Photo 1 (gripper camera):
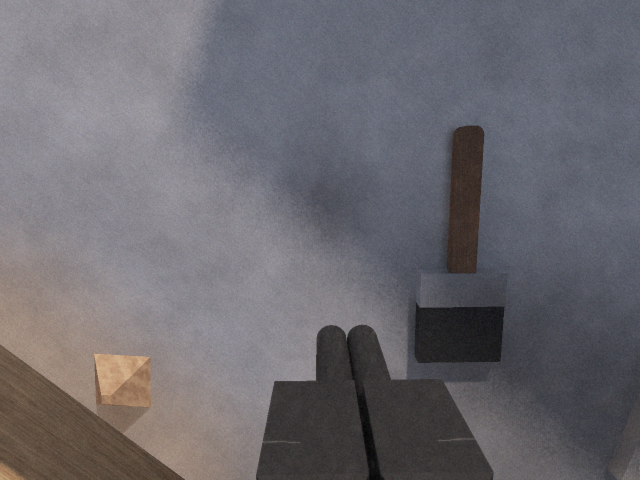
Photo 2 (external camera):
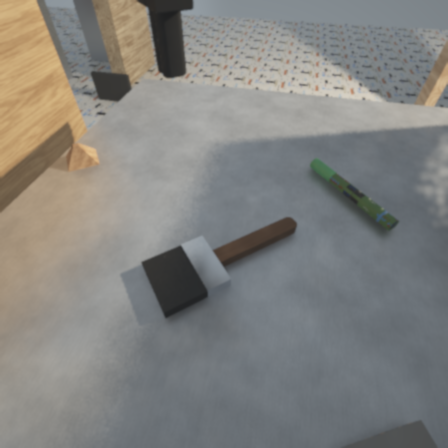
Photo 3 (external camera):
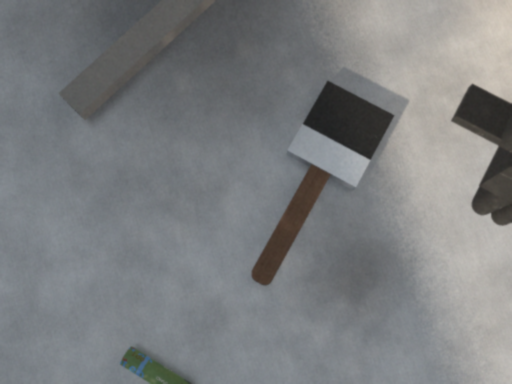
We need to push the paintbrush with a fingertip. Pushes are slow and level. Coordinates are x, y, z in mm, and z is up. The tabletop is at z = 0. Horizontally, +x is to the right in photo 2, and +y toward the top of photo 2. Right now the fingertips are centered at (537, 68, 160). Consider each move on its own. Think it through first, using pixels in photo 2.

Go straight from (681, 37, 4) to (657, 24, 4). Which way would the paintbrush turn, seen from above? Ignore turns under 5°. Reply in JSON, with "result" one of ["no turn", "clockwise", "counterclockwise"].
Center of mass: (211, 261)
Path: (305, 220) to (286, 228)
Looking along the push, its line passes 1 mm right of the center of mass.
That leaves almost no lever to turn it.
Answer: {"result": "no turn"}

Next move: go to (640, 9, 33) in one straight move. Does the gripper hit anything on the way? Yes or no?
Path of the gripper's tip: (172, 73) to (278, 220)
Height above the table: 160 mm to 33 mm
Nothing is in the way.
Answer: No

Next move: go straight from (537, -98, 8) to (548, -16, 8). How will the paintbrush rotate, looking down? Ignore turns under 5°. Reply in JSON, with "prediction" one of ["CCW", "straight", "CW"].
Center of mass: (211, 261)
Path: (172, 329) to (192, 253)
Looking along the push, its line passes 22 mm left of the center of mass.
Pushing on the left turns it clockwise.
Answer: {"prediction": "CW"}

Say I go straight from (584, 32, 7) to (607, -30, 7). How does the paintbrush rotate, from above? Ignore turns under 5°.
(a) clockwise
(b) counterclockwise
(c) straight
Center of mass: (211, 261)
Path: (225, 221) to (247, 265)
Looking along the push, its line passes 34 mm left of the center of mass.
Pushing on the left turns it clockwise.
Answer: a

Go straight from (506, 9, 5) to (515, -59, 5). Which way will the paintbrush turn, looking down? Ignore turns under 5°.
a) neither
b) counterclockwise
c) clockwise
Center of mass: (211, 261)
Path: (157, 237) to (155, 291)
Looking along the push, its line passes 58 mm right of the center of mass.
Pushing on the right turns it counterclockwise.
Answer: b
